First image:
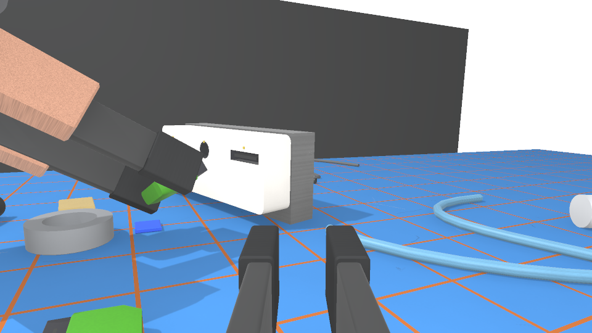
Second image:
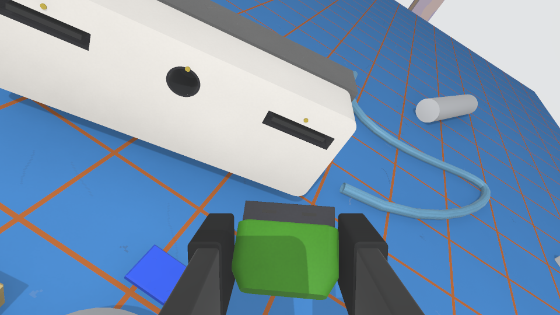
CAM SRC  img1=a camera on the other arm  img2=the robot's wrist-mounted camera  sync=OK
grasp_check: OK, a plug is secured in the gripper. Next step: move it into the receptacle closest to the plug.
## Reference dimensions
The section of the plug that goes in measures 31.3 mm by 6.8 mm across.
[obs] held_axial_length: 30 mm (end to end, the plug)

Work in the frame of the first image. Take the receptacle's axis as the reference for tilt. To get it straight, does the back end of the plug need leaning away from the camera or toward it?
Away from the camera
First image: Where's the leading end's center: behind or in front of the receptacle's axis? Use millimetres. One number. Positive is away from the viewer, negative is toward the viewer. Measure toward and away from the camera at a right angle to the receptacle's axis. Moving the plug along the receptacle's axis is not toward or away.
1.3
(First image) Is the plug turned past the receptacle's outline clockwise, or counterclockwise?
counterclockwise
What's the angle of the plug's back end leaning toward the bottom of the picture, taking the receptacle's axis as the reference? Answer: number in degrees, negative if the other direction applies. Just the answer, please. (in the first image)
17.5
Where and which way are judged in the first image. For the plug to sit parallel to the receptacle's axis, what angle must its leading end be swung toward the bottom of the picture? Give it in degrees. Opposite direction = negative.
17.5
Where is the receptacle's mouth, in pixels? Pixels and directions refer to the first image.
(244, 157)
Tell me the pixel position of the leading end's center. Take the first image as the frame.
(194, 172)
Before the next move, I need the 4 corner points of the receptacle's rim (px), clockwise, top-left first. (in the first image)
(230, 149), (258, 154), (258, 165), (230, 159)
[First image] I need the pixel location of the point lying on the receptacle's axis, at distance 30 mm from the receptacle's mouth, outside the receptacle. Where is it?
(205, 160)
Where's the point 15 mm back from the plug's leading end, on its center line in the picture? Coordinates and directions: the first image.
(173, 183)
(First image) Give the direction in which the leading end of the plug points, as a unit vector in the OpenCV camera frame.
[0.63, -0.39, 0.68]
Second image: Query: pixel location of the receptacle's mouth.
(298, 131)
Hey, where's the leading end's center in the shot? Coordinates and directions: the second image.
(289, 207)
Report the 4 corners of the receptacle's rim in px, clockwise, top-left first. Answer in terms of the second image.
(268, 110), (334, 138), (326, 149), (261, 123)
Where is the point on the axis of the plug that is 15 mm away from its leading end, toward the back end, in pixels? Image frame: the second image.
(286, 248)
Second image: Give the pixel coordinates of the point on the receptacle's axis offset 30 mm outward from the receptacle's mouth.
(298, 180)
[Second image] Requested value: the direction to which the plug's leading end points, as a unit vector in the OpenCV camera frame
[0.09, -0.85, 0.53]
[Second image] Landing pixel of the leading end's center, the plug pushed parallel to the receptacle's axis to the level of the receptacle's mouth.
(291, 141)
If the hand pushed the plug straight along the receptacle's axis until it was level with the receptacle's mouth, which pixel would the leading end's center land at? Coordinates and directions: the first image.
(243, 166)
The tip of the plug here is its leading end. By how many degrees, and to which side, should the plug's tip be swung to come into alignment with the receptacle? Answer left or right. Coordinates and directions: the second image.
3.2 degrees, left
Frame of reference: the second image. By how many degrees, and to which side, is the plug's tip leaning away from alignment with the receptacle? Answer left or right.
3.2 degrees, right
